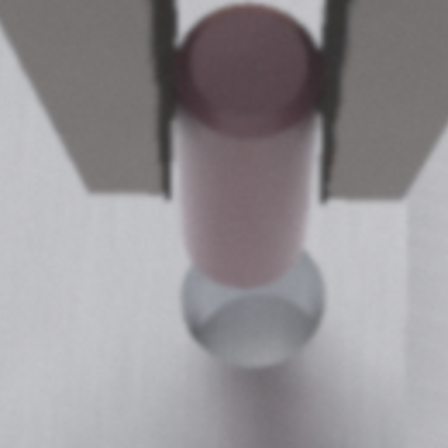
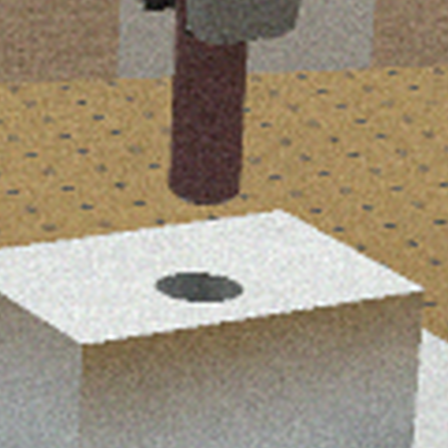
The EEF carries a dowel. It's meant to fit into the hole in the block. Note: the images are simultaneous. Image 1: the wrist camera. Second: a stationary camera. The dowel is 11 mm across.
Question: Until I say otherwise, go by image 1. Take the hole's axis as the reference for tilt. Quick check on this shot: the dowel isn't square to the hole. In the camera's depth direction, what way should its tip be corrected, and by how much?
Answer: Toward the camera, 2.8°
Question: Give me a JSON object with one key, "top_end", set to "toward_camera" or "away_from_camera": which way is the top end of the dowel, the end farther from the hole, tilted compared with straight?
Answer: {"top_end": "toward_camera"}
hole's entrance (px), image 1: [252, 297]
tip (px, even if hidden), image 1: [243, 234]
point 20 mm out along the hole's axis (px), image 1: [243, 214]
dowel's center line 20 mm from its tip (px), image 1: [246, 147]
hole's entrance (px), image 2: [199, 287]
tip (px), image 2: [204, 195]
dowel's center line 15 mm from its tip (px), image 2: [208, 103]
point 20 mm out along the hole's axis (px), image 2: [205, 164]
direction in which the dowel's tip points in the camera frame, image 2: [-0.13, 0.89, 0.43]
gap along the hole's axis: 15 mm
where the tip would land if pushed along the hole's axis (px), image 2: [199, 286]
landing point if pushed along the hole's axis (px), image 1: [250, 295]
